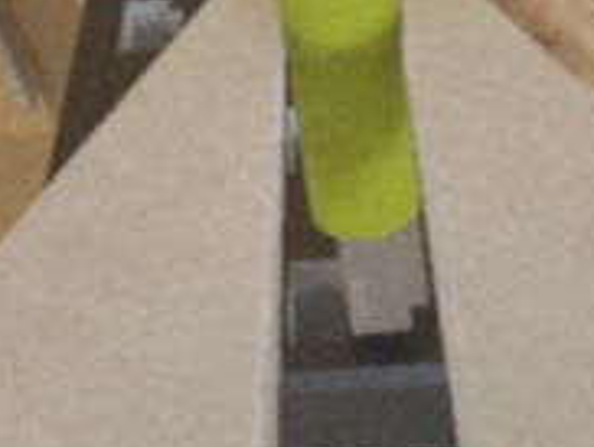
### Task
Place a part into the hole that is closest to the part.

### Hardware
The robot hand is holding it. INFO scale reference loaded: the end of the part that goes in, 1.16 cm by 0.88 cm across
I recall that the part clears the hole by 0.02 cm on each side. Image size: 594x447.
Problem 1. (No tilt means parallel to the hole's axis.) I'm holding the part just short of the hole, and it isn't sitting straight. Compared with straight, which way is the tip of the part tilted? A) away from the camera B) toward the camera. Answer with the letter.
B
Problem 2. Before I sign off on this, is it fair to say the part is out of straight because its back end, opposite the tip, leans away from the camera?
Yes
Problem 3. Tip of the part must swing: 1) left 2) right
1
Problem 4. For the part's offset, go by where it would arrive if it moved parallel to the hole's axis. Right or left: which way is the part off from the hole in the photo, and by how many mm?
Right, 7.3 mm
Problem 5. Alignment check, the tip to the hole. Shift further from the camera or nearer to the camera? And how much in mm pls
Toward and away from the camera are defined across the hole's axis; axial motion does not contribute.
Further, 2.5 mm
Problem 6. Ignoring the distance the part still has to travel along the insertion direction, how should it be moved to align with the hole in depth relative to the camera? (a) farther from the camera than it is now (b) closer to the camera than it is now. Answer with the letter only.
a
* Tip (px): (379, 294)
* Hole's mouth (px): (317, 300)
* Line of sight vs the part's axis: 45 degrees
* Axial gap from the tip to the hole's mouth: 3.4 mm
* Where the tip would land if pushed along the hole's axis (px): (380, 313)
